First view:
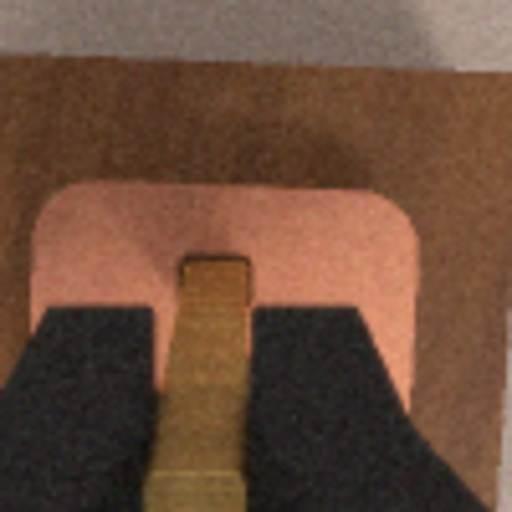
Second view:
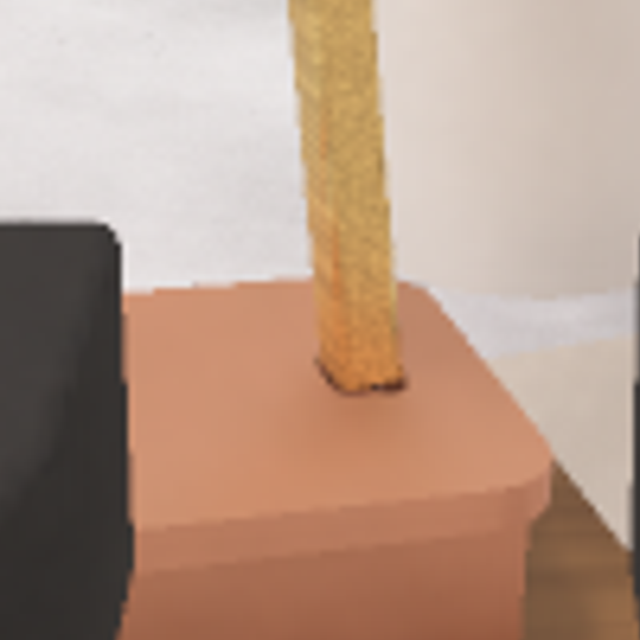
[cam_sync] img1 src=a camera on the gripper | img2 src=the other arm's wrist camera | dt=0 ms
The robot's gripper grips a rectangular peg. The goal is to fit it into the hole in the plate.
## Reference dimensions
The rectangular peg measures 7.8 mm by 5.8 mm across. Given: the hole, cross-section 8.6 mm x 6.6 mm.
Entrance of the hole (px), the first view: (214,283)
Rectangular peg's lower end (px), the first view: (216,285)
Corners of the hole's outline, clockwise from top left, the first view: (180,254), (251,257), (249,311), (178,309)
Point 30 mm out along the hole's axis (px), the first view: (210,313)
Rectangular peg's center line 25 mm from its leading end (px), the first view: (211,337)
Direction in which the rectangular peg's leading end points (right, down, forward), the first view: [0.01, -0.26, 0.97]
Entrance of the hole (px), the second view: (361,372)
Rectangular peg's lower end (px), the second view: (361,369)
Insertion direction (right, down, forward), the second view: [-0.05, 0.91, 0.40]
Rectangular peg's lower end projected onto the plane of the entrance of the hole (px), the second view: (360,373)
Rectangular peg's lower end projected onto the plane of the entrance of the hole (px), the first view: (216,284)
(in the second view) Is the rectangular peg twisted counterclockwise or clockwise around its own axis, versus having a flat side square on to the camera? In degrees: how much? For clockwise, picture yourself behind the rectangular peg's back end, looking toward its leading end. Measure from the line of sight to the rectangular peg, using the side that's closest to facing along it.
Can't tell exactly from this view: probably between 8° clockwise and 27° counterclockwise. I'd look again from closer, or from another side.
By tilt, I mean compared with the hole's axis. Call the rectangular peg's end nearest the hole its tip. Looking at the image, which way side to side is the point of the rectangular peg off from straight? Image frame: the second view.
Right
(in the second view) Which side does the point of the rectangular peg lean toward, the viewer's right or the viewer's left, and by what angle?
The viewer's right, 6°
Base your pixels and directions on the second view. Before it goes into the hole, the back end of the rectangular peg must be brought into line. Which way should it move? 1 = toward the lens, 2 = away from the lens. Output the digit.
2
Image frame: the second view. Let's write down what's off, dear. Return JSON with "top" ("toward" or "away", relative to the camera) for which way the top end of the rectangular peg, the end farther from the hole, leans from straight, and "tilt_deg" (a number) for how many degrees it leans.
{"top": "toward", "tilt_deg": 2}
